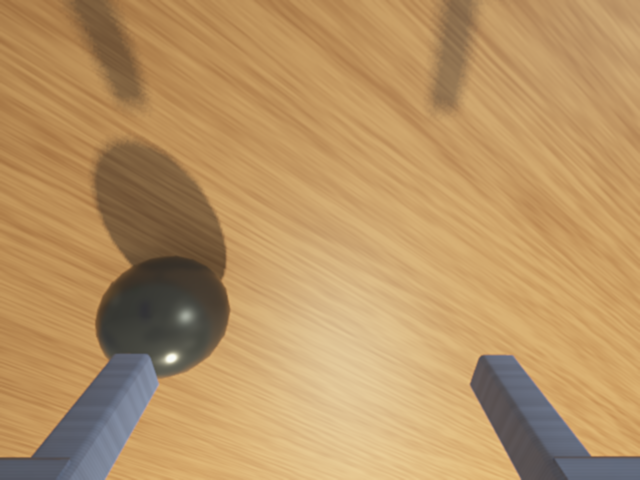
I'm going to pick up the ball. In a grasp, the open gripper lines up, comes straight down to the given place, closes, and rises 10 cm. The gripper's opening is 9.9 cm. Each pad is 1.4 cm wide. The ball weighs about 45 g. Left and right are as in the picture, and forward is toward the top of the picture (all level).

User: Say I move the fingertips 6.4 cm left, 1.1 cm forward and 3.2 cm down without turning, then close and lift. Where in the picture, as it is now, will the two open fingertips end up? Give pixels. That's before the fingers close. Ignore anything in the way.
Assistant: (27, 281) and (278, 283)

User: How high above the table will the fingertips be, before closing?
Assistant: 3.2 cm

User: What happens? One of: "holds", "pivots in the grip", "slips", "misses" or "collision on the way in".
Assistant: slips

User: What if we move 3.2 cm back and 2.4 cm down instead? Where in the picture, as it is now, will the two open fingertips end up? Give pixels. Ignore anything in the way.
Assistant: (202, 375) and (428, 375)

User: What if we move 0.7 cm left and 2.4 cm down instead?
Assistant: (168, 317) and (423, 318)
